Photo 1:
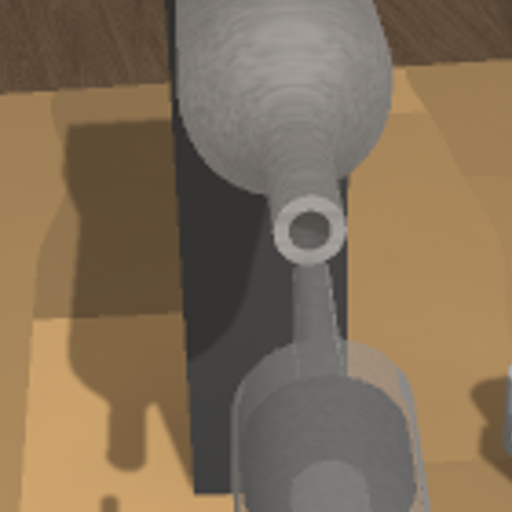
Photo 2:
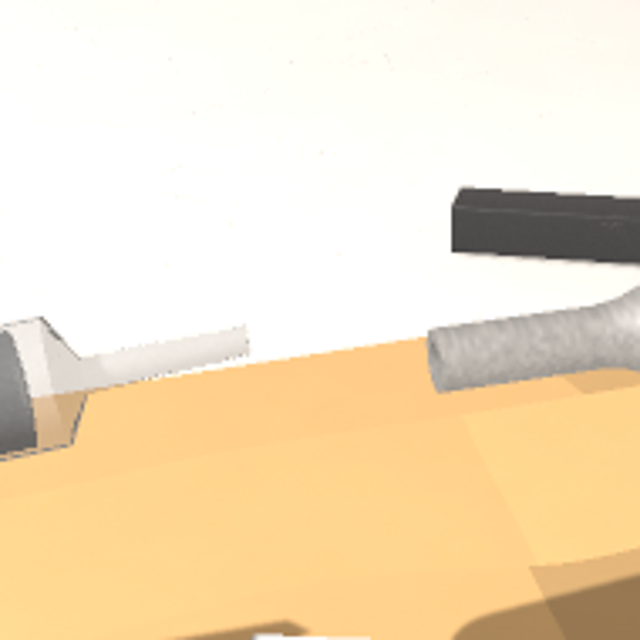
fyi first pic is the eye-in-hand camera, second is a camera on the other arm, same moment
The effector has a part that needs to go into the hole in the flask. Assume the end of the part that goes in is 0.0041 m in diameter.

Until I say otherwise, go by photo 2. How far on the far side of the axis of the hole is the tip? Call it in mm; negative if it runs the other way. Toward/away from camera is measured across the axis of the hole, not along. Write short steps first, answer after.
Photo 2: tip at (248, 339), hole at (435, 361)
Photo 1: tip at (311, 273), hole at (309, 231)
Let g be the gap along the axis, d the offset away from photo 2's camera, and s the offset downward in photo 2
s ≈ -5.4 mm
In photo 2 it looks 20.4 mm out along the axis: 0.98 g + 0.21 d = 20.4
In photo 1 it looks -0.5 mm across the axis (right is positive): -0.93 d + 0.36 s = -0.5
Solving: g = 21.1 mm, d = -1.6 mm
So: -1.6
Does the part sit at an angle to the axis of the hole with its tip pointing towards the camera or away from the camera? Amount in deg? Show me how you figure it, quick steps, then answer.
If it were straight, the part would be seen about 84° from end-on
It's seen about 88° from end-on
Its back end leans 88 - 84 = 4° away from the camera, so its tip points towards the camera
So: towards, 4°
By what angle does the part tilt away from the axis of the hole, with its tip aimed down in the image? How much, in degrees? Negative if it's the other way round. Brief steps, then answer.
Tip at (248, 339)
20 mm back along its center line: (72, 377)
If it were straight, that would be at (69, 365)
The difference has a component of 13.1 px down in the image
At about 9.06 px/mm, that's 13.1 / 9.06 = 1.4 mm
Its back end leans asin(1.4 / 20) = 4° that way, so its tip points up in the image
So: -4
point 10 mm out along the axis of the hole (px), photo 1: (317, 273)
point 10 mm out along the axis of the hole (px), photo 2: (350, 373)
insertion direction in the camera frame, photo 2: [0.97, -0.15, 0.16]
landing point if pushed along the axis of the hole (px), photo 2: (431, 313)
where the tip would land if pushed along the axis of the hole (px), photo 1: (296, 181)
